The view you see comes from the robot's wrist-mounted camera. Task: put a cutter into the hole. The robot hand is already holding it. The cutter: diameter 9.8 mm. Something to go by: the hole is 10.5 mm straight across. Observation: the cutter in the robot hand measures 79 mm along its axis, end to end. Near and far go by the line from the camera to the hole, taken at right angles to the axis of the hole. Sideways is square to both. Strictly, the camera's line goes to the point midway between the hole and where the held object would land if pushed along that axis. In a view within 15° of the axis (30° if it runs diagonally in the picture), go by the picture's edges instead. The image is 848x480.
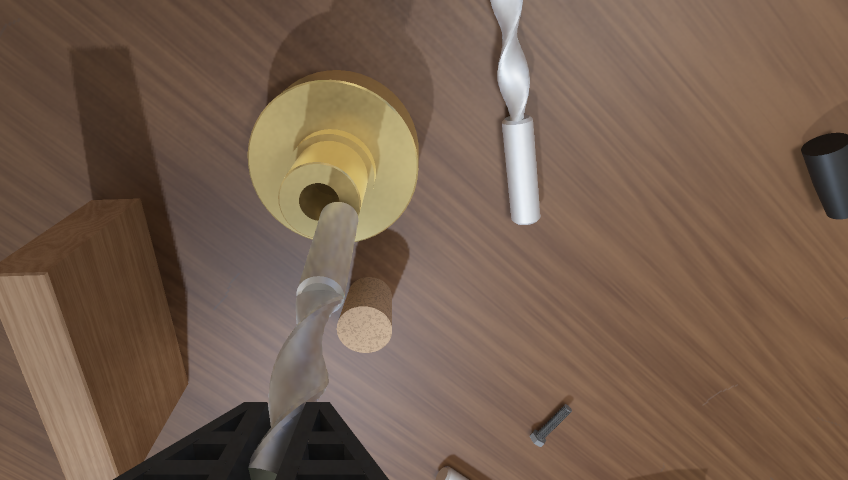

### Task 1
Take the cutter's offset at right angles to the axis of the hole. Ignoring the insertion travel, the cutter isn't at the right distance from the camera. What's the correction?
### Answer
Bring it closer to the camera.
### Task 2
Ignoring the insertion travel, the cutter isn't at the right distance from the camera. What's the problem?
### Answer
It's too far from the camera.
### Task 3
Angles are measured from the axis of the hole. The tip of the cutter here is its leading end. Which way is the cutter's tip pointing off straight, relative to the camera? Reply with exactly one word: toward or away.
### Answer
toward
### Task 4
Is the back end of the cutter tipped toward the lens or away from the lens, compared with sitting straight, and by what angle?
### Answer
Away from the lens, 4.7°
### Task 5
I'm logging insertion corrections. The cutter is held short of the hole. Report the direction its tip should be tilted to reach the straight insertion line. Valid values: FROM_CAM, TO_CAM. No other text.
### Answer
FROM_CAM
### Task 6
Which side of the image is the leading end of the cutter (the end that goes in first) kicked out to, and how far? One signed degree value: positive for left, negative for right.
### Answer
2.7°
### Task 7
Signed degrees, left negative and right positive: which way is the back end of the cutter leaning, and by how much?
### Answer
+2.7°
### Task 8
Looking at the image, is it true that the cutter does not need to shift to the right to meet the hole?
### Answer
Yes
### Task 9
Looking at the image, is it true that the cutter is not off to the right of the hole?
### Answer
No
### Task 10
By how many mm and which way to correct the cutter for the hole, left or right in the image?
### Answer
6.2 mm left
